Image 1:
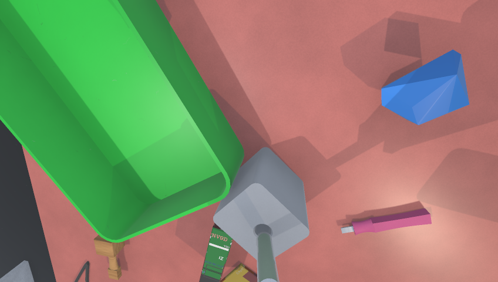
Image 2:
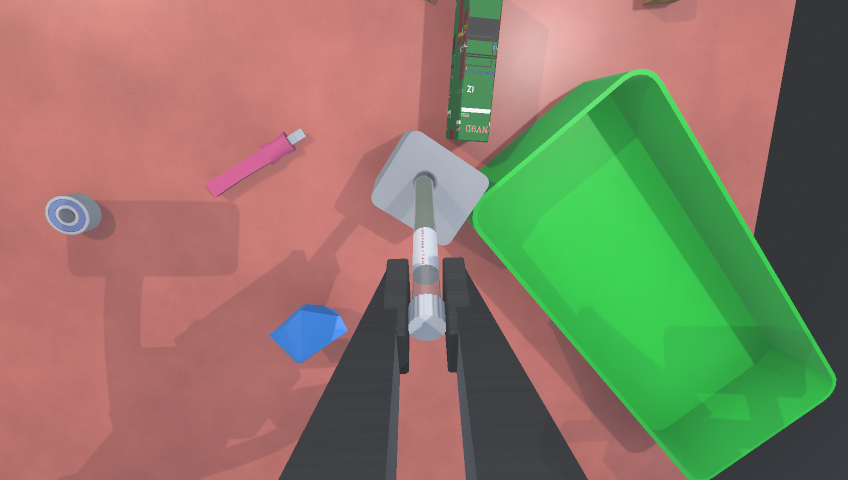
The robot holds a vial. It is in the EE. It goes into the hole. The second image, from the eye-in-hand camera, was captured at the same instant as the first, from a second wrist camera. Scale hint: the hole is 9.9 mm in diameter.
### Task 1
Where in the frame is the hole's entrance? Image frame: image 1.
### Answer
[262, 231]

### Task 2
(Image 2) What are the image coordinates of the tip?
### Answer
[423, 183]

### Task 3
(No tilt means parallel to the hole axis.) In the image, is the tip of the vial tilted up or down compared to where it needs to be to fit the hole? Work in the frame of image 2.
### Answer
up

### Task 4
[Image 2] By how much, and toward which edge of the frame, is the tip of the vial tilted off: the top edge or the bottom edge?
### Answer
20° toward the top edge

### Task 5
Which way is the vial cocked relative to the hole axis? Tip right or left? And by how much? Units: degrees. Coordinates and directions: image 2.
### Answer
4° right

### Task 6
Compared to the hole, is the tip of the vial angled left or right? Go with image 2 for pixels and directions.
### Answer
Right.

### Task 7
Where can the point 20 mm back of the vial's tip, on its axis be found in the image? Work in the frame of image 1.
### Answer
[265, 257]

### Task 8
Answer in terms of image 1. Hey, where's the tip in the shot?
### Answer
[263, 238]

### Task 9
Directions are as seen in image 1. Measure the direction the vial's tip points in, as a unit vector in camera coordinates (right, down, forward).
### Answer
[0.01, -0.02, 1.00]

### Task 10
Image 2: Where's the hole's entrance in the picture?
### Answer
[425, 182]

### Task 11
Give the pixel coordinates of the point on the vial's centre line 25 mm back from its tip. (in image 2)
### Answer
[424, 212]

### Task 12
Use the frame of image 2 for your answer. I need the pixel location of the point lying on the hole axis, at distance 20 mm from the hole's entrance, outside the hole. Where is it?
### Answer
[429, 189]

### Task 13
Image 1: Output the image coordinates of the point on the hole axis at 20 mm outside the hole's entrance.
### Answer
[258, 260]

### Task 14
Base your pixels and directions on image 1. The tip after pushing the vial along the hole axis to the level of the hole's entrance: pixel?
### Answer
[264, 233]

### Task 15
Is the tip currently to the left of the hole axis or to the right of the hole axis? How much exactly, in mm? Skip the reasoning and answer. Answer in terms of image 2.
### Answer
1 mm left

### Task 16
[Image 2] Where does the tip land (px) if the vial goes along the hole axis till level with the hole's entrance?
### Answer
[422, 181]
